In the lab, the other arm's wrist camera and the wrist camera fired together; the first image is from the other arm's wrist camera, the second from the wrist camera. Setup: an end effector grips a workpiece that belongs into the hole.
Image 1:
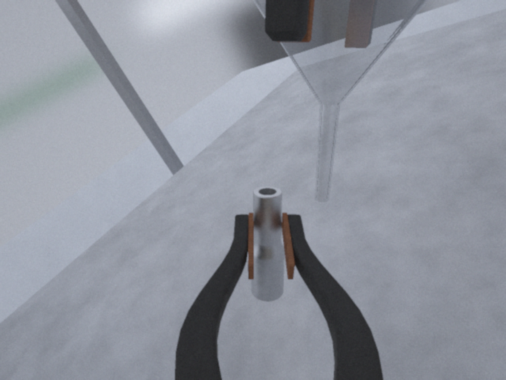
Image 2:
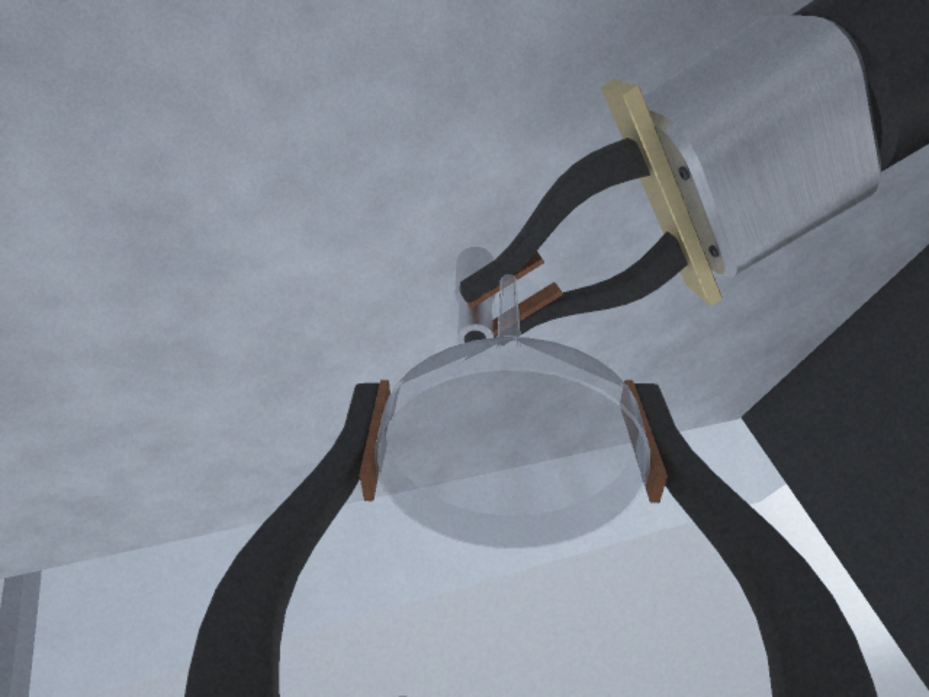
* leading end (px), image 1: (321, 199)
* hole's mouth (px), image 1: (267, 191)
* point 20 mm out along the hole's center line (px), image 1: (267, 151)
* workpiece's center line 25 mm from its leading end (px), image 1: (327, 137)
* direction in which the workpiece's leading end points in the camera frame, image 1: [0.00, 0.93, 0.36]
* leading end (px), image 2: (508, 281)
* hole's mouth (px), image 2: (475, 339)
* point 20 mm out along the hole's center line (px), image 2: (475, 372)
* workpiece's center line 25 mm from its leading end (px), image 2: (508, 322)
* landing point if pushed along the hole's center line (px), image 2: (507, 270)
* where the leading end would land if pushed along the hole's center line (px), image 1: (320, 215)

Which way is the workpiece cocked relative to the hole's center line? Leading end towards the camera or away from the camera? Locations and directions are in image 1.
towards

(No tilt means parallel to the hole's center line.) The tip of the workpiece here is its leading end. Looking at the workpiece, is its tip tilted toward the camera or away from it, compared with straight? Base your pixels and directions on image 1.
toward

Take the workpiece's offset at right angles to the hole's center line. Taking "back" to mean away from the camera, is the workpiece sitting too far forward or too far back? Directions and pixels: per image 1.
too far forward

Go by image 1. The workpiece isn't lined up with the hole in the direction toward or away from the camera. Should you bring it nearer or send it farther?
Farther
